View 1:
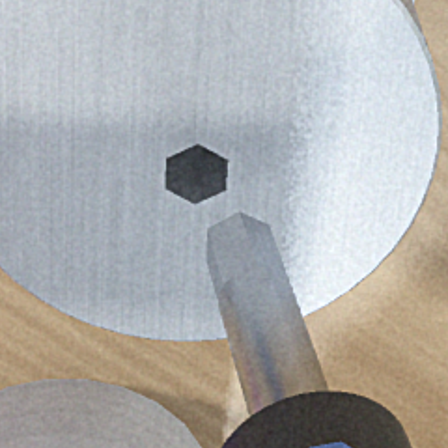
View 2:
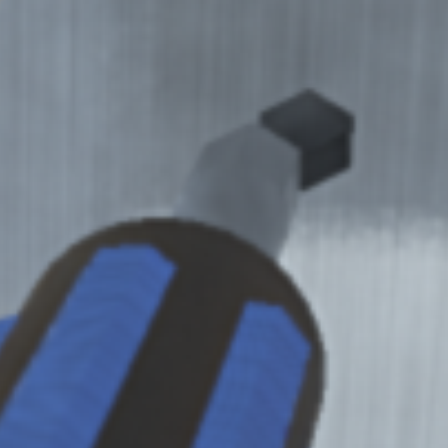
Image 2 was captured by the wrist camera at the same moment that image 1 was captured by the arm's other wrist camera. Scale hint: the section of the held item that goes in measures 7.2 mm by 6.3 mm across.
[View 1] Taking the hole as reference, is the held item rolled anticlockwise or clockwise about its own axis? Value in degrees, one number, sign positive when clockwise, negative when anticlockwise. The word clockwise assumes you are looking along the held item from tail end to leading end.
-1

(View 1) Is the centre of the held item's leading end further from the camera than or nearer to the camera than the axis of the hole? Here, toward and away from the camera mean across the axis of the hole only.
Further

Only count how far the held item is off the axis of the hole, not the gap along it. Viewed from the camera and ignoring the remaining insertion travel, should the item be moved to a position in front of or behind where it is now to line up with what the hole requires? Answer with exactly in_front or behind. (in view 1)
in_front

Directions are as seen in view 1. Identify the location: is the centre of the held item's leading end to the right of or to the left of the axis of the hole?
Right

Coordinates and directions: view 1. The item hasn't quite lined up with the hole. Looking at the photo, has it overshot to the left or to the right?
It has overshot to the right.
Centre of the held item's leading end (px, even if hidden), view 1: (236, 239)
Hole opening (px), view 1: (196, 174)
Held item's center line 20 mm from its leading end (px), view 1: (277, 365)
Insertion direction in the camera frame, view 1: [-0.03, -0.46, 0.89]
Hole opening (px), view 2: (306, 140)
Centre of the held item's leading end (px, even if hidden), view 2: (252, 172)
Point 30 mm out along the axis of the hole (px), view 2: (320, 290)
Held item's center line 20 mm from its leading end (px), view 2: (207, 276)
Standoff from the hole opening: 11 mm
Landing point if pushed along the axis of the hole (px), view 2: (251, 126)
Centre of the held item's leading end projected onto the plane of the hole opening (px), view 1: (232, 182)
